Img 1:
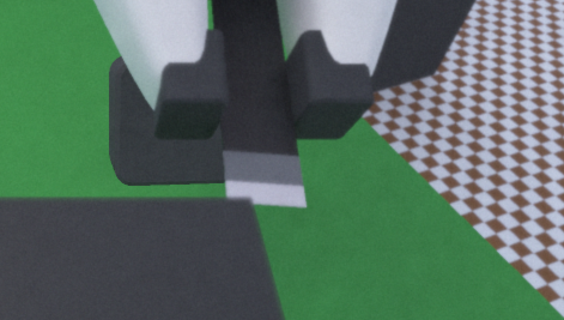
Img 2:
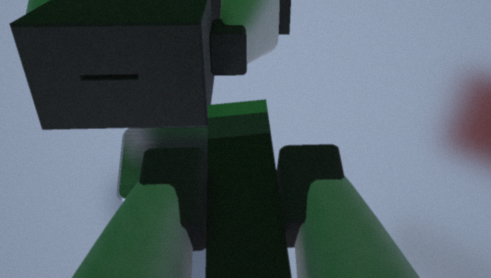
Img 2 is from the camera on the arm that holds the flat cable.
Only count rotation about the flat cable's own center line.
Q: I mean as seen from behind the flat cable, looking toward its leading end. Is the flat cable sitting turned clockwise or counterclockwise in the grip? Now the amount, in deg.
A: 4 degrees counterclockwise

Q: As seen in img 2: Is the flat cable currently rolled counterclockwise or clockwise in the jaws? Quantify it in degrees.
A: 4 degrees counterclockwise
